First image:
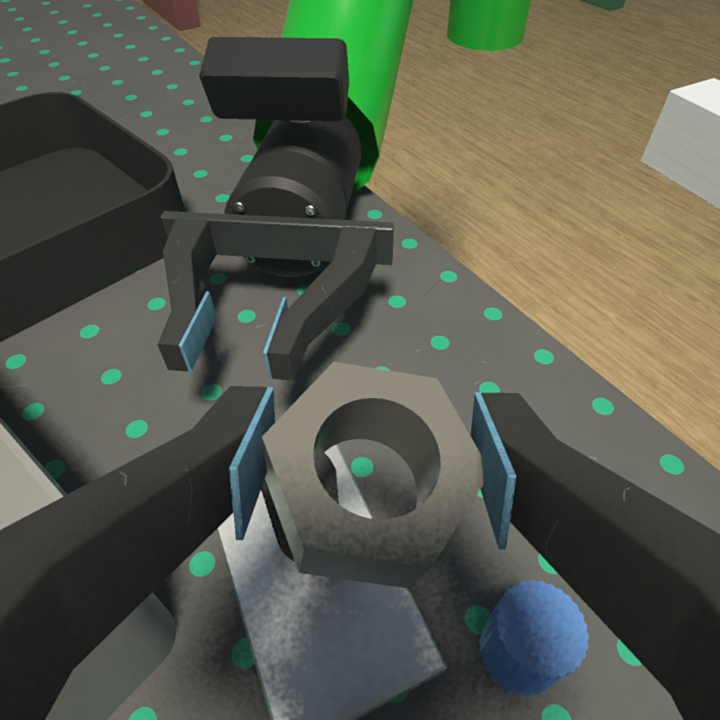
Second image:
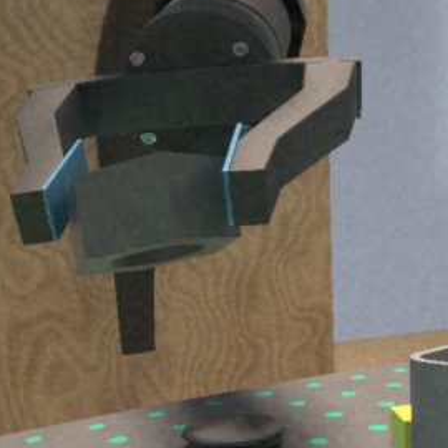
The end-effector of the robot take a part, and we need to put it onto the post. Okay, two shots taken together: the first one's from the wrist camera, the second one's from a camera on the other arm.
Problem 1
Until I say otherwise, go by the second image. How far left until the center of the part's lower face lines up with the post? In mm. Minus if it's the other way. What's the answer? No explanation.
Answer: -15.6
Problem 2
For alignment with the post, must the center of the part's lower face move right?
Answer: yes
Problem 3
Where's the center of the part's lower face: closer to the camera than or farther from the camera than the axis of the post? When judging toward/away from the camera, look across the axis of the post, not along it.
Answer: farther
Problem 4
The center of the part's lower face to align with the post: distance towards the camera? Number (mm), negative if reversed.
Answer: 26.8
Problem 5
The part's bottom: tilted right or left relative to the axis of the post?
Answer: right
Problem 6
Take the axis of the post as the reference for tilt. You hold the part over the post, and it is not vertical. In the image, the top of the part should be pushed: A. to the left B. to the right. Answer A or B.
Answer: B
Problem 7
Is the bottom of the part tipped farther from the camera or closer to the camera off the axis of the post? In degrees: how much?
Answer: 9 degrees closer
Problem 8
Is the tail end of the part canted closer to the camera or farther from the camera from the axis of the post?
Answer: farther
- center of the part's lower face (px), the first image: (363, 490)
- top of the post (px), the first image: (298, 476)
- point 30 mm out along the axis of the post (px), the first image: (287, 421)
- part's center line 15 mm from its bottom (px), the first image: (373, 465)
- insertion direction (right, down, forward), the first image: [0.01, 0.64, 0.77]
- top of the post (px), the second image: (233, 425)
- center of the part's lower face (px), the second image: (156, 256)
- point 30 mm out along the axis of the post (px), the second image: (225, 290)
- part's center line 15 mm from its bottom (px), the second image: (147, 198)
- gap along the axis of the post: 38.1 mm
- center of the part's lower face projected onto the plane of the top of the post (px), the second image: (166, 405)
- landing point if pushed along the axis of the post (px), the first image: (363, 553)
